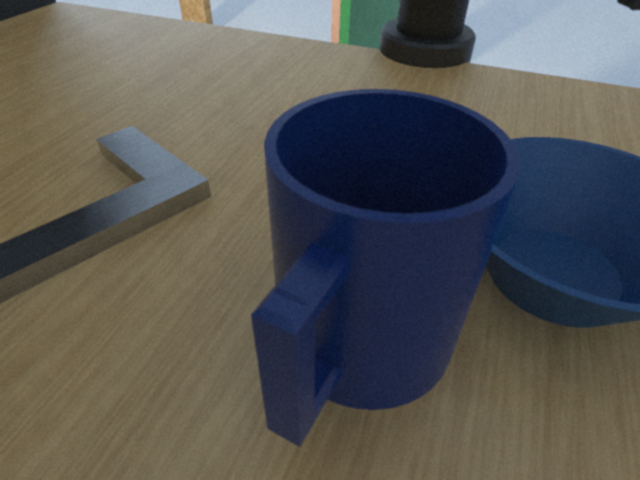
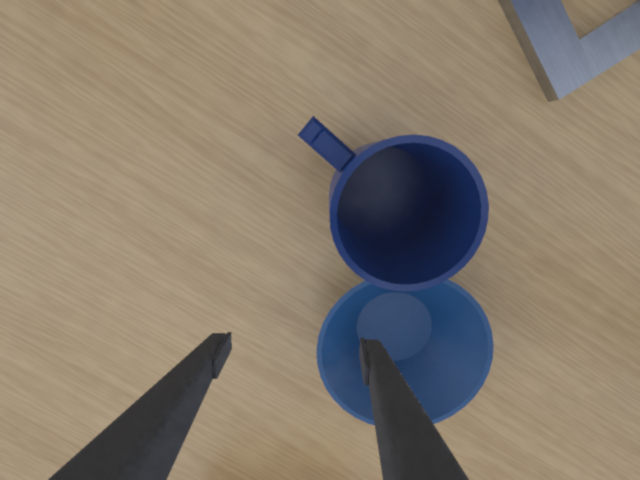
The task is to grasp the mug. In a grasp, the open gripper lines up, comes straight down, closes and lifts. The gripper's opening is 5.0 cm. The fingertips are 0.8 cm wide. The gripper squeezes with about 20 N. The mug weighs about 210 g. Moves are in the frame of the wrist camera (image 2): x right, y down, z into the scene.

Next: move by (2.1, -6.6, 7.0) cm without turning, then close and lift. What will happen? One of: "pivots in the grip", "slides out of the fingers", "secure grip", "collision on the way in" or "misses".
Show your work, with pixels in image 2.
Open fingertips: (297, 194) and (383, 198)
Their height above the table: 4.9 cm
Way in: clear.
The fingers overlap it by 4.3 cm from their tips.
Width at the pads: 0.4 cm
Once gripped, the pads press on it head-on.
Weight: about 210 g
Center of mass: (382, 195), 3.0 cm horizontally from the middle of where it's gripped
The pads can hold that.
Answer: secure grip
